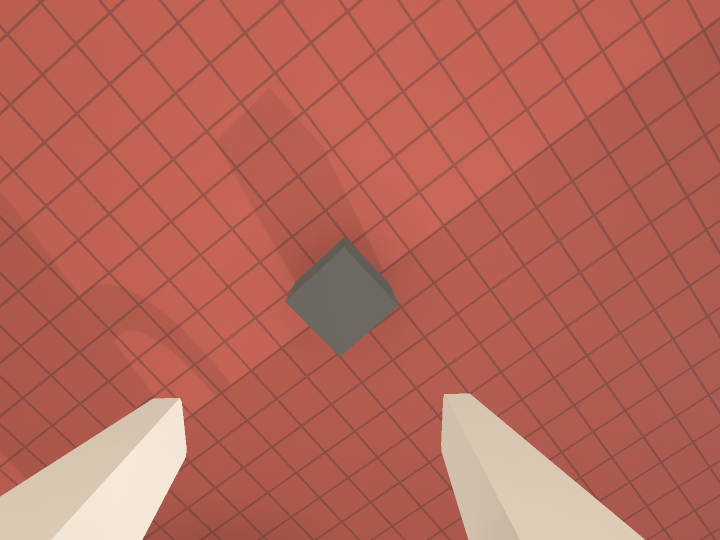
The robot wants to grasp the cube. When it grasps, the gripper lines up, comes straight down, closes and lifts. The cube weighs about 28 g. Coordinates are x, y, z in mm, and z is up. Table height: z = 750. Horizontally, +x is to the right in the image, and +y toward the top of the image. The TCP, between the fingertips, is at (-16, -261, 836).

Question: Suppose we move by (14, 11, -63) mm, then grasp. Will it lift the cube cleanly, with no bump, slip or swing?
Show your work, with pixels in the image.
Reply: Open fingertips: (275, 312) and (444, 310)
Their height above the table: 23 mm
Way in: clear.
The fingers overlap it by 9 mm from their tips.
Width at the pads: 44 mm
Once gripped, the pads press on it head-on.
Weight: about 28 g
Center of mass: (342, 293), 5 mm horizontally from the middle of where it's gripped
The pads can hold that.
Answer: Yes.

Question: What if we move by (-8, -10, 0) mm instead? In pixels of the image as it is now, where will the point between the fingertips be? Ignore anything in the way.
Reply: (287, 455)

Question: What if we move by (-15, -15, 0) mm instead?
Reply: (261, 471)
